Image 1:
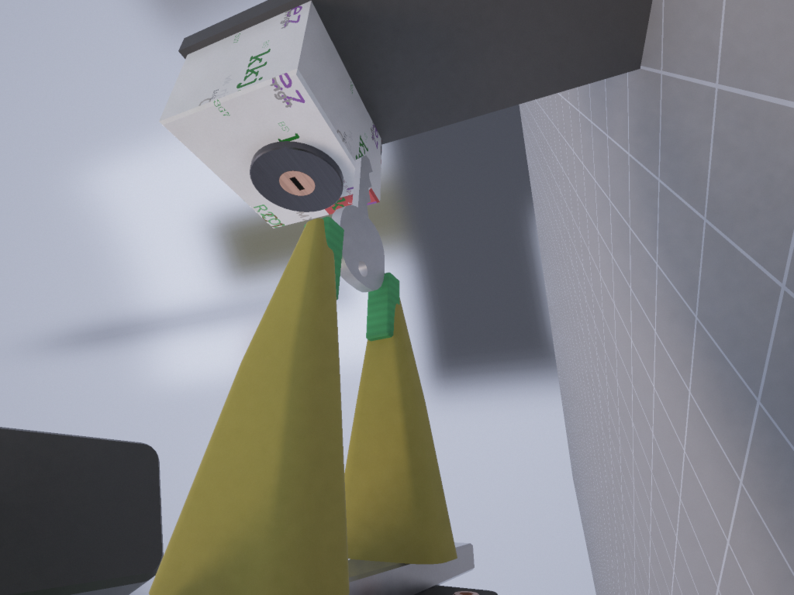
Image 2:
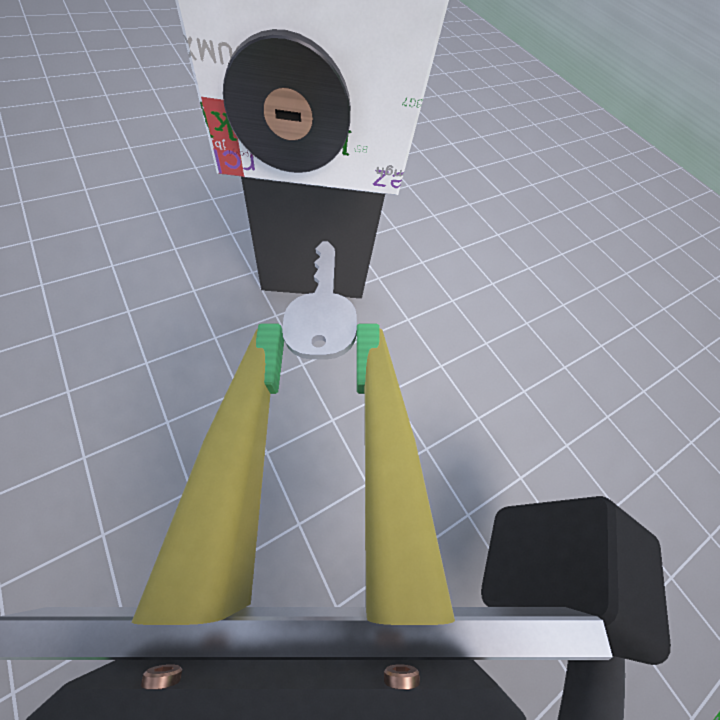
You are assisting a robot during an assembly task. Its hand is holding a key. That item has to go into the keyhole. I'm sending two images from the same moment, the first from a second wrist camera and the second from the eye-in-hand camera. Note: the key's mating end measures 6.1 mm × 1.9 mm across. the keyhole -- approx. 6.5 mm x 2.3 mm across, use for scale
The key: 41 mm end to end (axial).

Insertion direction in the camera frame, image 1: [0.00, -0.88, 0.47]
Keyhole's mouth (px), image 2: (288, 115)
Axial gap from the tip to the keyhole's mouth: 10.5 mm
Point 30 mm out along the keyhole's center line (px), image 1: (285, 256)
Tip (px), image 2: (325, 243)
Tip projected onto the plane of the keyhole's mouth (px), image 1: (366, 133)
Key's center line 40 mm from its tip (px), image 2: (318, 352)
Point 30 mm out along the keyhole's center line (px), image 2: (275, 194)
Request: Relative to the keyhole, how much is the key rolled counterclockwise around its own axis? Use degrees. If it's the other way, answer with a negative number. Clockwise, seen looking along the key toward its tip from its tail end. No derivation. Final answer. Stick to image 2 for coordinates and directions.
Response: 8
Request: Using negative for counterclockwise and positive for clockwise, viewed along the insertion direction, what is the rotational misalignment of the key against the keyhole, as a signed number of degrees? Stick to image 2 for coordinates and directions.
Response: -8°
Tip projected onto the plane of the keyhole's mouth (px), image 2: (326, 221)
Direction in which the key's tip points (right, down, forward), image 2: [0.00, -0.88, 0.47]
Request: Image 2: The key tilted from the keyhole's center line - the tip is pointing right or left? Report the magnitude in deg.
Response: 0°
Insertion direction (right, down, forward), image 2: [0.00, -0.88, 0.47]
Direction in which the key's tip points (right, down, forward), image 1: [0.00, -0.88, 0.47]
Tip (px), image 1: (364, 158)
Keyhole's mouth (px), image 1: (297, 183)
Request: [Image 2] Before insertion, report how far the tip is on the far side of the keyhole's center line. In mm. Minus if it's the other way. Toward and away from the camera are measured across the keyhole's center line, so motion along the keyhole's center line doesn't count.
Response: 30.4
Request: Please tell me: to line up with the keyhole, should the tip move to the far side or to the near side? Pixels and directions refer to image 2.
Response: Near side
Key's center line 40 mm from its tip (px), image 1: (357, 280)
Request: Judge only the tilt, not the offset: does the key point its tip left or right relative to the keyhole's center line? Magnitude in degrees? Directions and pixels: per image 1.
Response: 0°
